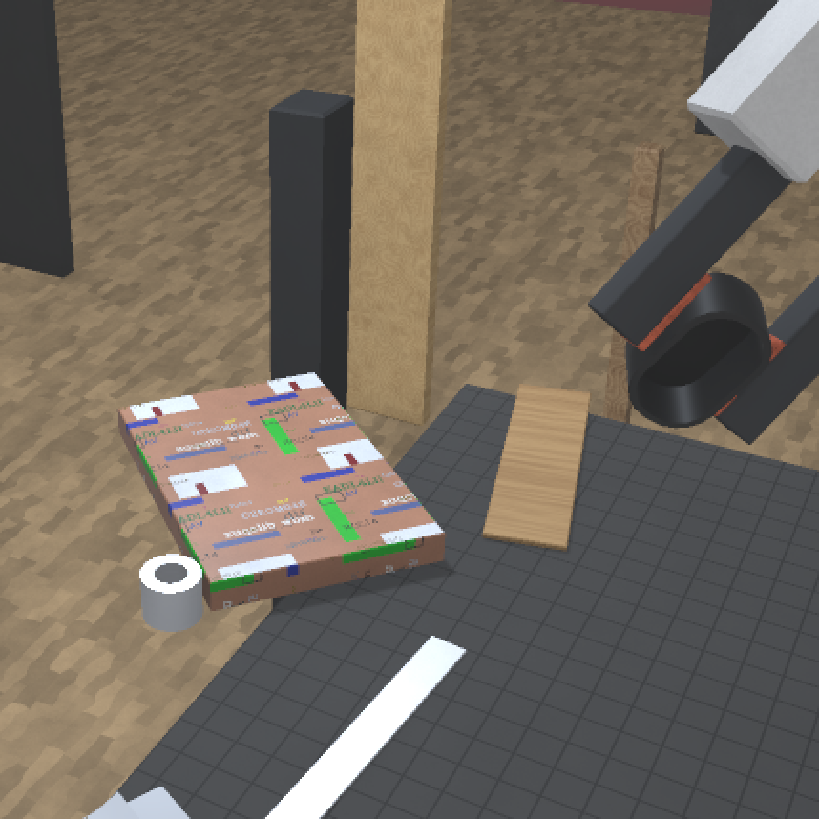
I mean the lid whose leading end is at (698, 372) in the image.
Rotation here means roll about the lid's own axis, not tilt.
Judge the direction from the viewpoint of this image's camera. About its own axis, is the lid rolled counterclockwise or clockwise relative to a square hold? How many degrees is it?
8° counterclockwise
